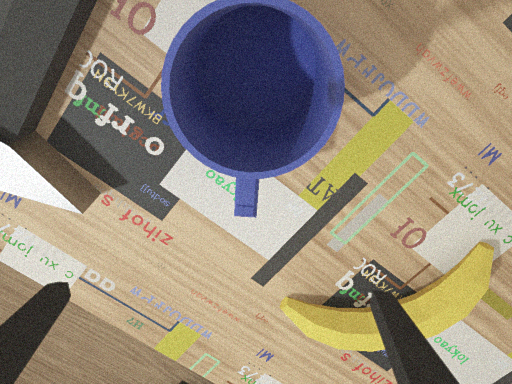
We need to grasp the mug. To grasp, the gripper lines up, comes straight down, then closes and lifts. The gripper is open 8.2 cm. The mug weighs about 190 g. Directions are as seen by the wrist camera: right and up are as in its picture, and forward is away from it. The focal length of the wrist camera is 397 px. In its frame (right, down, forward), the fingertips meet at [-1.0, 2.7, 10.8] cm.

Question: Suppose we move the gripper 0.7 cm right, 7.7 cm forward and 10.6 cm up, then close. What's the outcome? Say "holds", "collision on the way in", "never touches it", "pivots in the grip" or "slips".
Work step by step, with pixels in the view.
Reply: Open fingertips: [162, 21] and [338, 25]
Their height above the table: 4.8 cm
Way in: clear.
The fingers overlap it by 3.0 cm from their tips.
They meet a corner or a slope.
That's too steep for friction to hold.
Answer: slips

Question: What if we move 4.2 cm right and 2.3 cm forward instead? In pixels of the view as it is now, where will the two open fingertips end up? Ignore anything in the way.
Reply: [229, 271] and [478, 278]

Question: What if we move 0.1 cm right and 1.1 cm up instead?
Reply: [73, 247] and [375, 255]

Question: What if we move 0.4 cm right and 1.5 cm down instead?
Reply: [84, 342] and [385, 351]

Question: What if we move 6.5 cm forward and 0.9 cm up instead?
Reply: [139, 231] and [327, 236]
